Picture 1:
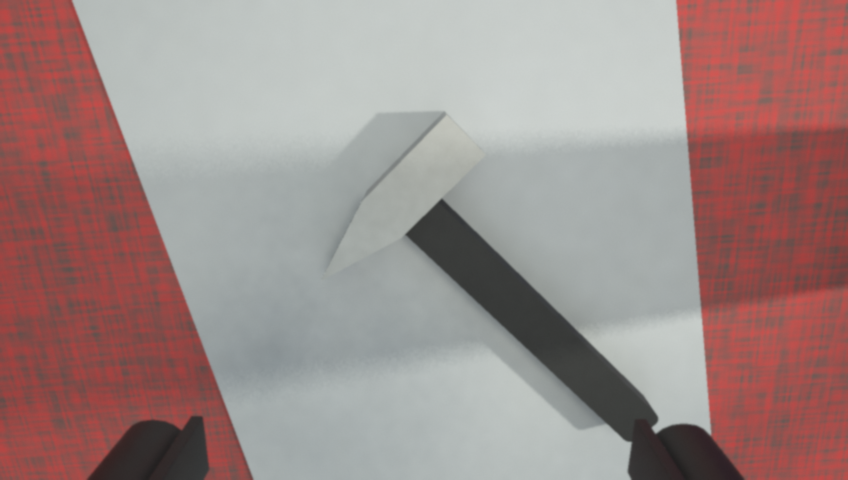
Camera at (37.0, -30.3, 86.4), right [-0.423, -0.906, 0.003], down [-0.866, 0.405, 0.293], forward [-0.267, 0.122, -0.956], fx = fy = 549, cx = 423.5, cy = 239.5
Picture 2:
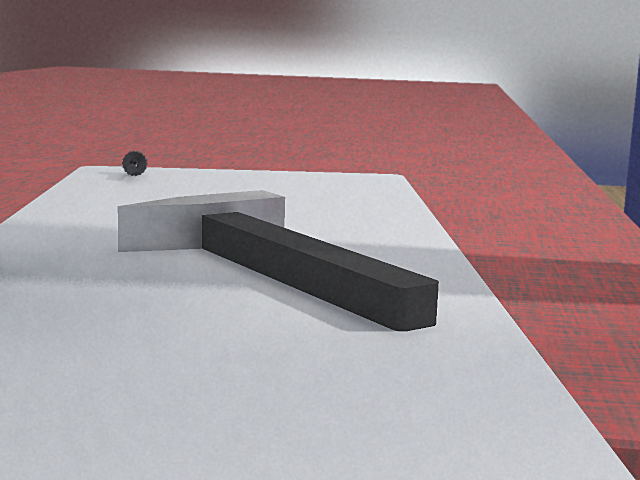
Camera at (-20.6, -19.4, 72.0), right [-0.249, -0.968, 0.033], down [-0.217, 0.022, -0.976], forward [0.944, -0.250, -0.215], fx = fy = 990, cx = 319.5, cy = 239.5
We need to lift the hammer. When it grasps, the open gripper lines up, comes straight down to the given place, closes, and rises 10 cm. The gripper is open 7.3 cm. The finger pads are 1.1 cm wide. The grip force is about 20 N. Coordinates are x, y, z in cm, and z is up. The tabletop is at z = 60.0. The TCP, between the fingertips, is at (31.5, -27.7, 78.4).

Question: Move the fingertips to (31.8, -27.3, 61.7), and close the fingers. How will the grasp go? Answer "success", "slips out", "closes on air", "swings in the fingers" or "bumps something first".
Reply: success
